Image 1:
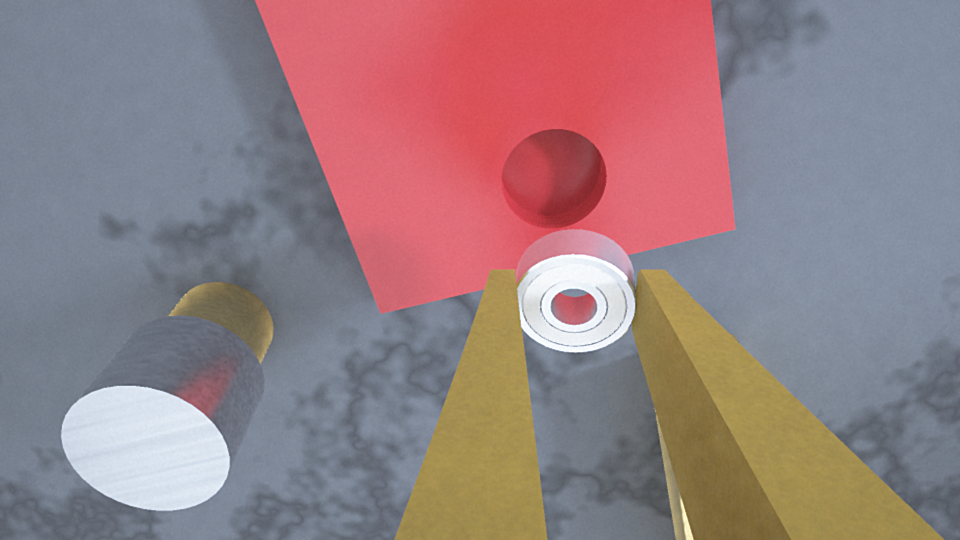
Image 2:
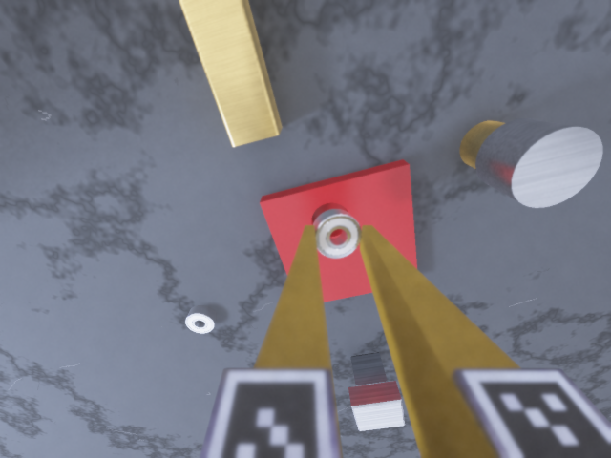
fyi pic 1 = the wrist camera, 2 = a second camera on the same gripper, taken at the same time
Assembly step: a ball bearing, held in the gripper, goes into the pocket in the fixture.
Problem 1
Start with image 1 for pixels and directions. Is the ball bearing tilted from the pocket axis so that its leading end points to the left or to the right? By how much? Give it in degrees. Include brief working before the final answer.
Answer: Leading end at [574, 279]
10 mm back along its center line: [573, 318]
If it were straight, that would be at [582, 311]
The difference has a component of 10.6 px to the left
At about 6.74 px/mm, that's 10.6 / 6.74 = 1.6 mm
Its rear end leans asin(1.6 / 10) = 9° that way, so its leading end points to the right
Answer: 9° right
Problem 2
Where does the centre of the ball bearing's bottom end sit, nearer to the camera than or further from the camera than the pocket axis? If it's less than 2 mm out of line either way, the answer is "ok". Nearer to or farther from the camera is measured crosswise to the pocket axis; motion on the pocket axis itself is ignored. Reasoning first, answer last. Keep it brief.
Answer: Image 1: leading end at [574, 279], pocket at [553, 180]
Image 2: leading end at [334, 230], pocket at [330, 220]
Let g be the gap along the axis, d the offset away from image 1's camera, and s the offset to the right in image 1
s ≈ -0.9 mm
In image 1 it looks 16.2 mm out along the axis: 0.36 g + 0.93 d + 0.01 s = 16.2
In image 2 it looks 4.3 mm out along the axis: 0.48 g - 0.88 d + 0.05 s = 4.3
Solving: g = 24.0 mm, d = 8.1 mm
Answer: further
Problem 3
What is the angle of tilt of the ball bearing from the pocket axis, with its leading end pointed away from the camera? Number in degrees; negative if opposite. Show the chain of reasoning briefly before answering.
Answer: Leading end at [574, 279]
10 mm back along its center line: [573, 318]
If it were straight, that would be at [582, 311]
The difference has a component of 5.0 px further from the camera
At about 5.67 px/mm, that's 5.0 / 5.67 = 0.9 mm
Its rear end leans asin(0.9 / 10) = 5° that way, so its leading end points nearer to the camera
Answer: -5
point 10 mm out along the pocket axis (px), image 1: [559, 200]
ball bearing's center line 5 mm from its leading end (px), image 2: [337, 235]
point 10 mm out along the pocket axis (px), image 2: [332, 230]
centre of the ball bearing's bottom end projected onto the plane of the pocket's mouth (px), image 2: [328, 206]
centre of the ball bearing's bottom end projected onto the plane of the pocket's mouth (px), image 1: [559, 219]
